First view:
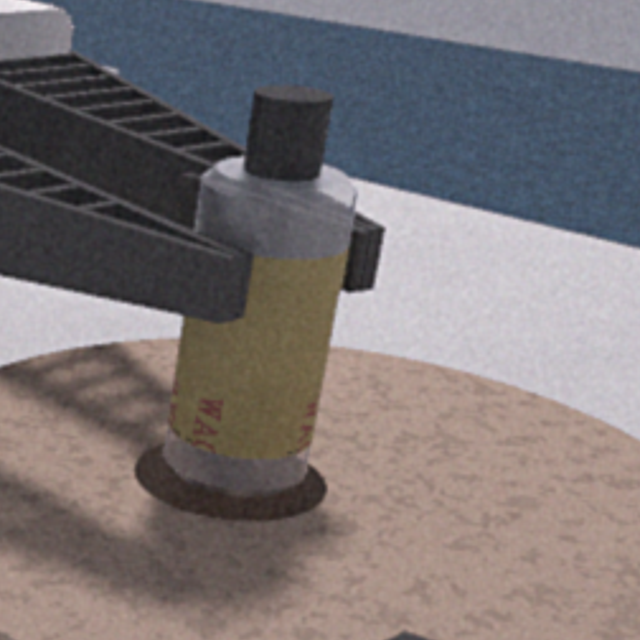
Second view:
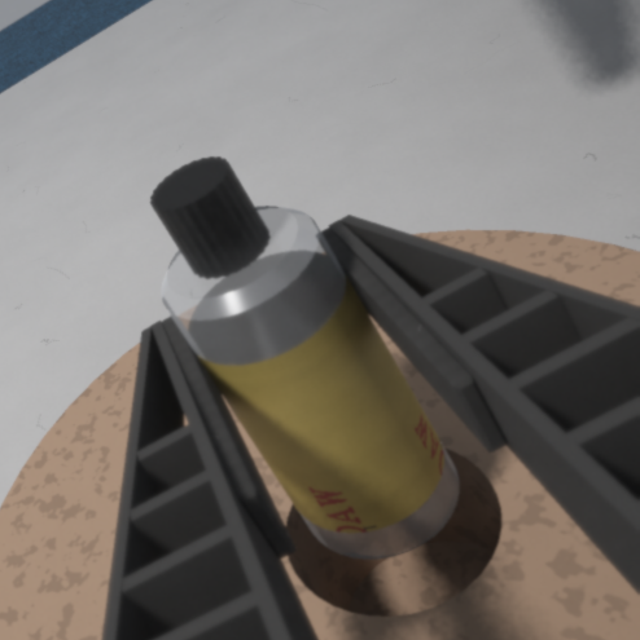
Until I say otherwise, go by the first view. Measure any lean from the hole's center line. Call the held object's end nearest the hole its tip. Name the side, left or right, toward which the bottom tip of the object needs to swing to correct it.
right
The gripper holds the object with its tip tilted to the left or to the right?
The tip is tilted to the left.
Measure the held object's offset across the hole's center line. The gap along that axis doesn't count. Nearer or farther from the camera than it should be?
nearer
